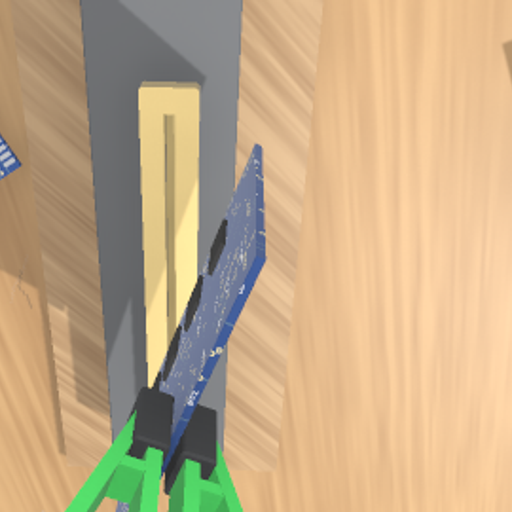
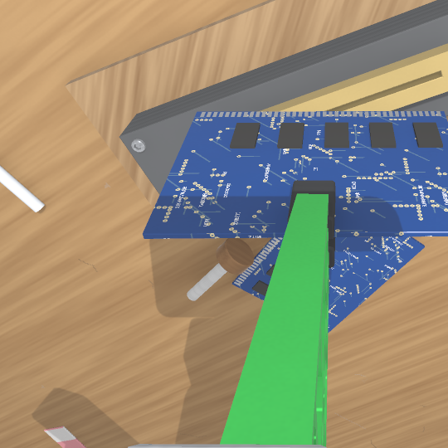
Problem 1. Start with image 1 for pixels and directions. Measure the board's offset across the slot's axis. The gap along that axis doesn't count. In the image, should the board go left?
Yes

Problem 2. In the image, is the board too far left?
No

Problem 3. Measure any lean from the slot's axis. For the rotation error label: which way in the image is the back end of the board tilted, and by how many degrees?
Left, 2°

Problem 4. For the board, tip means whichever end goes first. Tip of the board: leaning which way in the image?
Right

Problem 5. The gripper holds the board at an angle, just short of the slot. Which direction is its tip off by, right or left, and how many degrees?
Right, 2 degrees

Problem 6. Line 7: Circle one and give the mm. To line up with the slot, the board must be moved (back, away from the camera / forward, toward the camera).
Back, away from the camera, 1 mm

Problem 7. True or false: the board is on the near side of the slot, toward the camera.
True

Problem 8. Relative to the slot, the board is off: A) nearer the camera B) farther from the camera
A

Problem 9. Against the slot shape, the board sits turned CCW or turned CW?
CW
